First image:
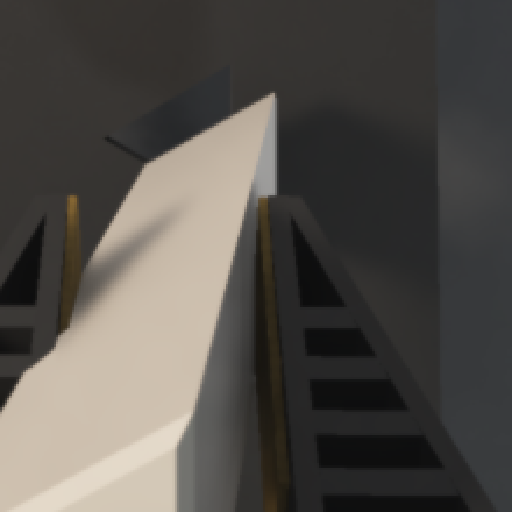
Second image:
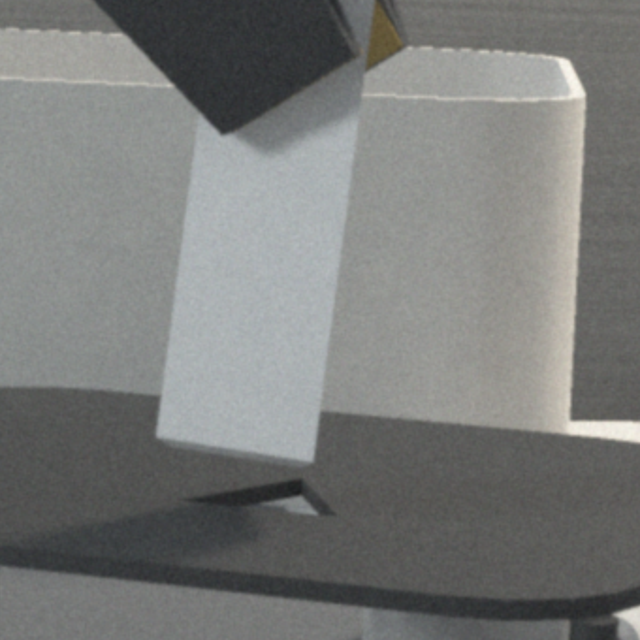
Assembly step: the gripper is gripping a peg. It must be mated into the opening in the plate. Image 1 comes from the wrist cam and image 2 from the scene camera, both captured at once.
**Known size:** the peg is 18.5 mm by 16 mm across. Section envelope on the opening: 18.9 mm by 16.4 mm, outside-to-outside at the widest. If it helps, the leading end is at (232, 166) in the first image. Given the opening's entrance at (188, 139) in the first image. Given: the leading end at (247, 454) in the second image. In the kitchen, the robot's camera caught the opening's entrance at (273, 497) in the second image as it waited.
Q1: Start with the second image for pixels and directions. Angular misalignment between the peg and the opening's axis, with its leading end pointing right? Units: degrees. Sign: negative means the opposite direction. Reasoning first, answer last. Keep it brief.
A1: Leading end at (247, 454)
30 mm back along its center line: (282, 191)
If it were straight, that would be at (257, 191)
The difference has a component of 25.8 px right
At about 8.92 px/mm, that's 25.8 / 8.92 = 2.9 mm
Its back end leans asin(2.9 / 30) = 6° that way, so its leading end points left
Answer: -6
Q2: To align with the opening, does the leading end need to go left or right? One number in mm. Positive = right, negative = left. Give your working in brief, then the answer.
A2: Leading end at (247, 454), opening at (273, 497)
Gap along the axis ≈ 6.1 mm
Pushed straight in, it lands at (246, 506)
Its miss has a component of 27.2 px left
Scale that way ≈ 8.76 px/mm
Offset = 27.2 / 8.76 = 3.1 mm
Answer: 3.1
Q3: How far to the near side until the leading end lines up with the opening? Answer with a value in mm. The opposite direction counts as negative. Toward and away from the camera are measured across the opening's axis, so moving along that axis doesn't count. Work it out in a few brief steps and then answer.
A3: The second image: leading end at (247, 454), opening at (273, 497)
The first image: leading end at (232, 166), opening at (188, 139)
Let g be the gap along the axis, d the offset away from the second image's camera, and s the offset to the right in the second image
s ≈ -3.1 mm
In the second image it looks 4.8 mm out along the axis: 0.97 g + 0.24 d = 4.8
In the first image it looks 5.2 mm across the axis (right is positive): -0.97 d - 0.26 s = 5.2
Solving: g = 6.1 mm, d = -4.5 mm
Answer: -4.5
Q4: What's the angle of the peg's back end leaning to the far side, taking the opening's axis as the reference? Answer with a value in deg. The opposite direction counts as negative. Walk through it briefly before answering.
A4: If it were straight, the peg would be seen about 77° from end-on
It's seen about 83° from end-on
Its back end leans 83 - 77 = 6° to the far side, so its leading end points to the near side
Answer: 6
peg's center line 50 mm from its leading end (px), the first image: (184, 313)
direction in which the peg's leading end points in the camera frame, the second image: [-0.13, 0.99, 0.01]
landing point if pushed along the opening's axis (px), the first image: (230, 151)
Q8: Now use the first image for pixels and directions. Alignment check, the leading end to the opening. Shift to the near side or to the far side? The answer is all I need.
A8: near side
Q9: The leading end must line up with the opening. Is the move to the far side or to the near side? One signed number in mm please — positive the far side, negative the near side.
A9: -2.1
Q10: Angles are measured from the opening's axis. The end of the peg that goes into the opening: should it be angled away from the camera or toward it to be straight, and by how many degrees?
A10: Toward the camera, 4°
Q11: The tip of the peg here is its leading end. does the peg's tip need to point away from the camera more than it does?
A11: no
